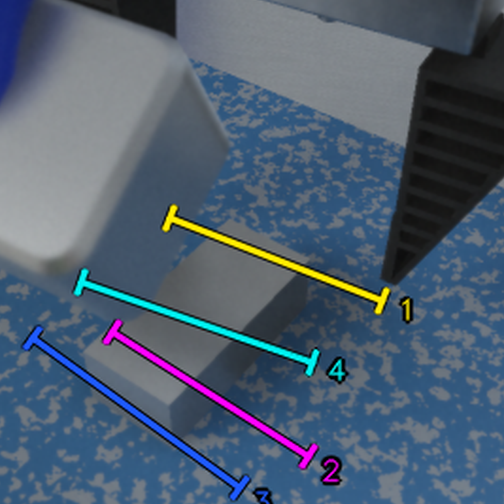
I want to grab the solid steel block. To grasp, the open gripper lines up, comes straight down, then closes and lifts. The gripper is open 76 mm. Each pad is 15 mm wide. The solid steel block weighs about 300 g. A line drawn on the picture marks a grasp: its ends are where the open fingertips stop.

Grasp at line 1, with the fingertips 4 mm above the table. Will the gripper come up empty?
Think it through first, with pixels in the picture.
Open fingertips: (169, 218) and (382, 300)
Way in: clear.
The fingers overlap it by 17 mm from their tips.
They only catch its edge, so the first finger pushes it aside.
Answer: Yes
